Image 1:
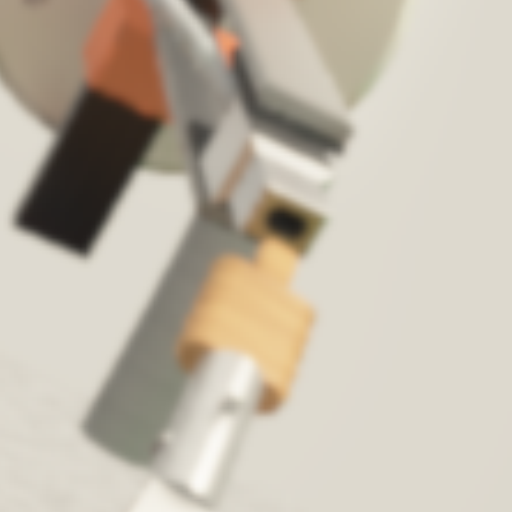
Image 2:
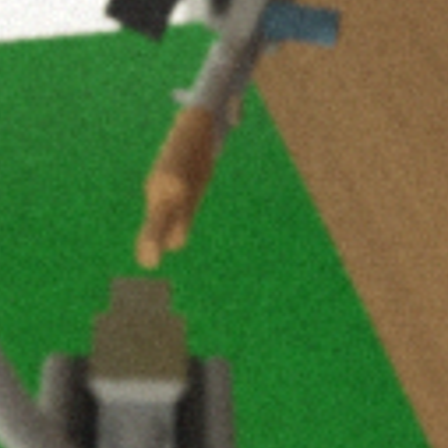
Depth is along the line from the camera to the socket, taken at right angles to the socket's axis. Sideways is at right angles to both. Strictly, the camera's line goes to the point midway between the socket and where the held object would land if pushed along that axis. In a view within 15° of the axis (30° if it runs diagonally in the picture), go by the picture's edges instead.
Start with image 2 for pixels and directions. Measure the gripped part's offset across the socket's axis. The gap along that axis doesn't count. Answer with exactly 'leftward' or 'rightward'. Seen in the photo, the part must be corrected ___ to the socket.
leftward

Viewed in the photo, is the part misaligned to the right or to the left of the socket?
Right

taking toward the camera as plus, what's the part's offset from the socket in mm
+2 mm

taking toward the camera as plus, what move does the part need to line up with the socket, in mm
-2 mm

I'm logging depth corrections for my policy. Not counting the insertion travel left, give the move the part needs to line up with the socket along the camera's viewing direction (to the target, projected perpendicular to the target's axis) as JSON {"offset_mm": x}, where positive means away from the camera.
{"offset_mm": 2}

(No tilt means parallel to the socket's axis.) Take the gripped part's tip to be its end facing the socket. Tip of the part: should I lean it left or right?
Right.

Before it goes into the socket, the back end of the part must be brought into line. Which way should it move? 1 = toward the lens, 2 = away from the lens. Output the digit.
2

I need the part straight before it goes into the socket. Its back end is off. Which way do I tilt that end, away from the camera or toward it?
Away from the camera.
